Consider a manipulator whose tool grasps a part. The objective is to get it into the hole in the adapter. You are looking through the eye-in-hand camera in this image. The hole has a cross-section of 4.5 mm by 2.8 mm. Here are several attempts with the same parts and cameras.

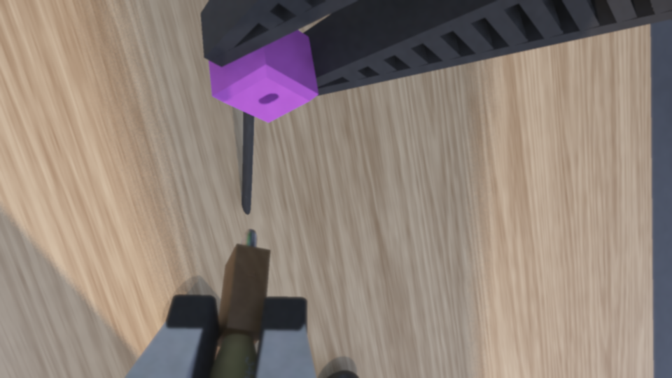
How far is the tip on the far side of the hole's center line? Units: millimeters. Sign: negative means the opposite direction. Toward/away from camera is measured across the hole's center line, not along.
-7.9
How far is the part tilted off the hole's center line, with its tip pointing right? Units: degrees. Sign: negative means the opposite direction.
10
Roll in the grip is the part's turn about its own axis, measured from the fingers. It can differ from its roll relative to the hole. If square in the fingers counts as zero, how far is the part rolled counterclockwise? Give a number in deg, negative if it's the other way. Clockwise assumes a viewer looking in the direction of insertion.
-20
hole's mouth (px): x=268, y=99
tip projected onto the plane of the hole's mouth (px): x=232, y=81
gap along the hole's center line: 30.2 mm

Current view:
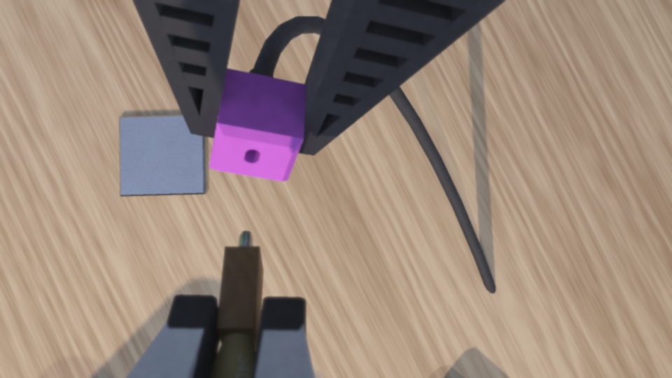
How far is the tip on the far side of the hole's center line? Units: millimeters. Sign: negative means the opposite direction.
-4.8
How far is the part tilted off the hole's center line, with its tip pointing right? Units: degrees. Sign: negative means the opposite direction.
-1
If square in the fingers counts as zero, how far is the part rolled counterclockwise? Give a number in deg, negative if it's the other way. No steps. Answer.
0
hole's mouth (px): x=252, y=156
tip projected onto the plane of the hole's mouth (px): x=256, y=141
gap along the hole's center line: 20.4 mm

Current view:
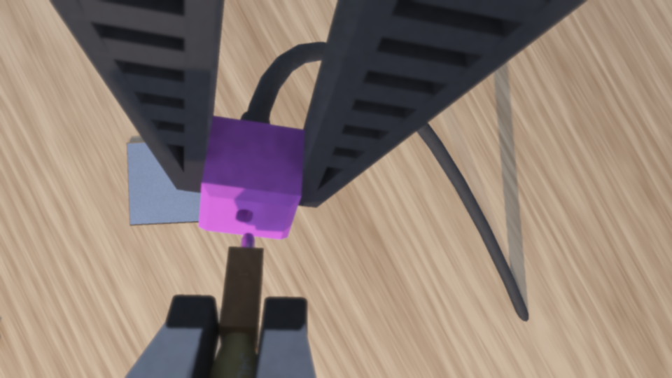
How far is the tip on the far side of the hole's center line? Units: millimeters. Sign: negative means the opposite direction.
0.8
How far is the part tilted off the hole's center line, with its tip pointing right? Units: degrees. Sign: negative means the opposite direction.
0
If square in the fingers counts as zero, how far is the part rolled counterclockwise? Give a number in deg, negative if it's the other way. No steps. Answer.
-5
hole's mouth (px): x=244, y=216
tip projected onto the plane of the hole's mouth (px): x=250, y=219
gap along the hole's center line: 3.6 mm

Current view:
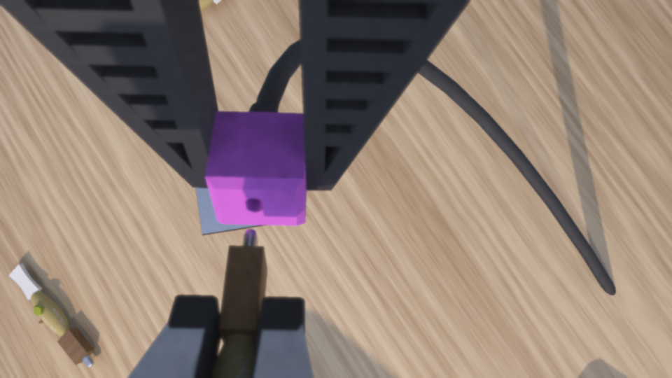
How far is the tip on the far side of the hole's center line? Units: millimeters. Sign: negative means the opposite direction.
0.0
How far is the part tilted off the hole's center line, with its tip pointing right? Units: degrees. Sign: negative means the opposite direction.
0
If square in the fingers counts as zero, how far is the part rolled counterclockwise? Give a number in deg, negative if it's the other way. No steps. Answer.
0
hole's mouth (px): x=254, y=205
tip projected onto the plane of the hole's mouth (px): x=254, y=205
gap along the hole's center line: 5.5 mm

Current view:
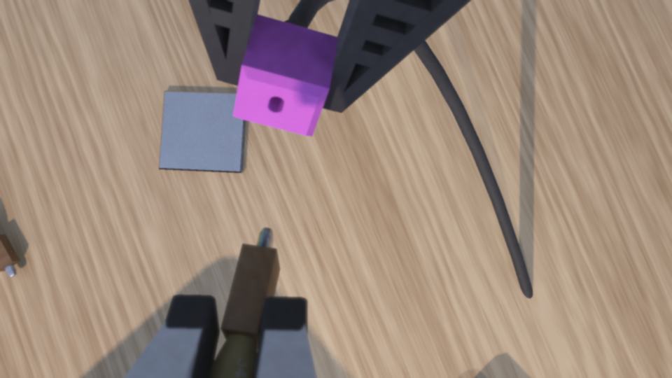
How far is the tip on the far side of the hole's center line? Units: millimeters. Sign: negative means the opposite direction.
2.2
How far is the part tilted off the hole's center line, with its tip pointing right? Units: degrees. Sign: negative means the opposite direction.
1
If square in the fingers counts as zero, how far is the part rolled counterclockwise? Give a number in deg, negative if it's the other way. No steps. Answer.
1
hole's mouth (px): x=276, y=105
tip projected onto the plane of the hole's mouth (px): x=292, y=116
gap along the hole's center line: 26.1 mm
